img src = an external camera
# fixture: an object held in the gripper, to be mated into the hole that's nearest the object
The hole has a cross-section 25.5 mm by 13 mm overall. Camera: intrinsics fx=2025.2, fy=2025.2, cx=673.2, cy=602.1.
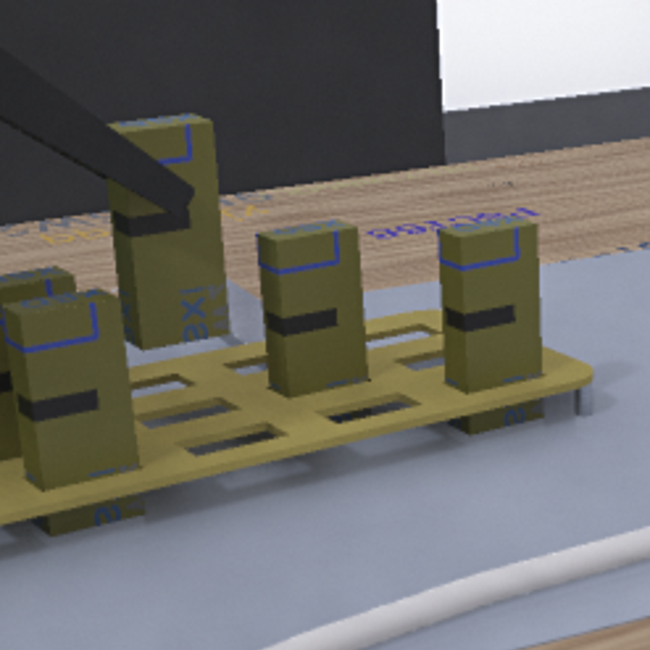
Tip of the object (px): (177, 337)
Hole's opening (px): (185, 412)
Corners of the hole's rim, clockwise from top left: (128, 416), (219, 396), (242, 408), (150, 428)
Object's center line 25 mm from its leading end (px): (168, 240)
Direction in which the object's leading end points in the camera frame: [-0.01, 0.91, 0.42]
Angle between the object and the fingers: 52°
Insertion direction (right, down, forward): [0.01, 0.91, 0.40]
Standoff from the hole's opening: 21.0 mm
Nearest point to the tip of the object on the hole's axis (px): (177, 334)
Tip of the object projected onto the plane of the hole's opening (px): (186, 416)
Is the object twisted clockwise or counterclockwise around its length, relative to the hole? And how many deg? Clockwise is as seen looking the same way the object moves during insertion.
0°
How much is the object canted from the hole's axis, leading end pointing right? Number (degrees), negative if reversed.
-1
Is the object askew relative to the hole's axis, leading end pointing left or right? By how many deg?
1° left
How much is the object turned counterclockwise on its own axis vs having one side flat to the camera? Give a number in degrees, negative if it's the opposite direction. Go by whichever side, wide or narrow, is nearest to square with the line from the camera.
+24
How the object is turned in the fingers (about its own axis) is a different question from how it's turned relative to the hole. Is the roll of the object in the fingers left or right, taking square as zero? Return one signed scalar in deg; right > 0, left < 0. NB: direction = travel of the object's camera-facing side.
0
